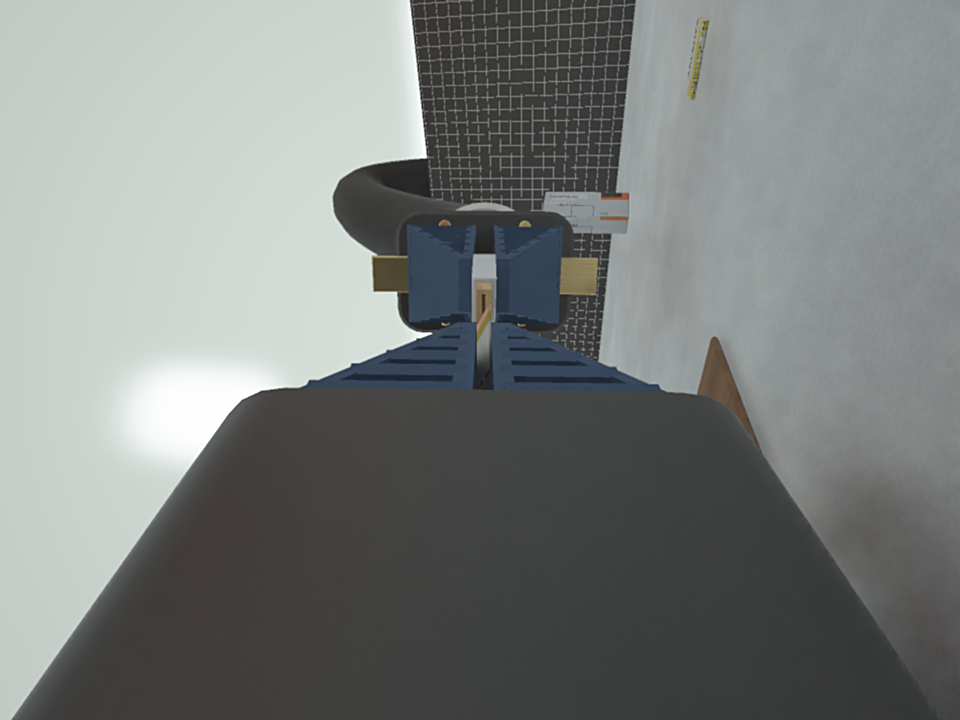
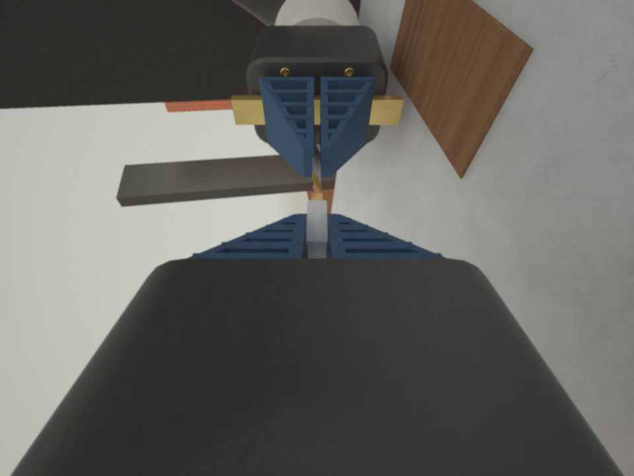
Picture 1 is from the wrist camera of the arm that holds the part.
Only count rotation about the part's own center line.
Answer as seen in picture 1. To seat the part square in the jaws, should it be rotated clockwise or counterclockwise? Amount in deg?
counterclockwise, 25 deg

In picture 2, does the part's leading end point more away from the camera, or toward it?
toward

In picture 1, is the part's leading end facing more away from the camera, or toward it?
away

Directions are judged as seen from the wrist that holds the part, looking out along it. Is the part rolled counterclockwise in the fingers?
no
